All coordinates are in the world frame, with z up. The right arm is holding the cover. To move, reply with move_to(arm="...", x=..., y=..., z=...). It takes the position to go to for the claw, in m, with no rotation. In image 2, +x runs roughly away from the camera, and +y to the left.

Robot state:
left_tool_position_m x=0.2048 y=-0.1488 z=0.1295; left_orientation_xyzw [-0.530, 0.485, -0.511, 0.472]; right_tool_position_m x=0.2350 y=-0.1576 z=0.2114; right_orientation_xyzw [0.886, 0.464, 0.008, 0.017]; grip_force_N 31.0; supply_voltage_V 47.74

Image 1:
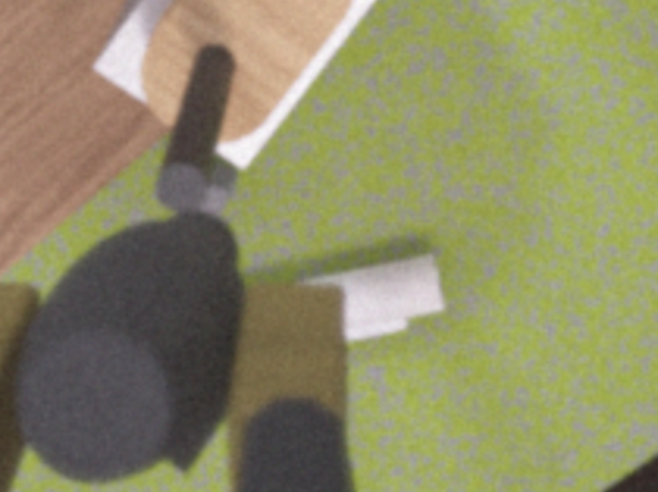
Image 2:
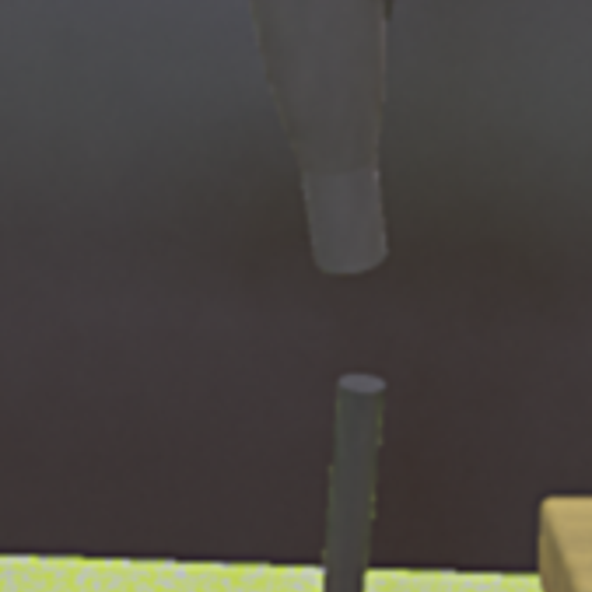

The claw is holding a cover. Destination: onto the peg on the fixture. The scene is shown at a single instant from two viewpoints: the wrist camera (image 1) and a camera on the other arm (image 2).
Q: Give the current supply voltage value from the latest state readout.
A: 47.74 V
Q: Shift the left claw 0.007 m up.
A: move_to(arm="left", x=0.2048, y=-0.1488, z=0.1365)
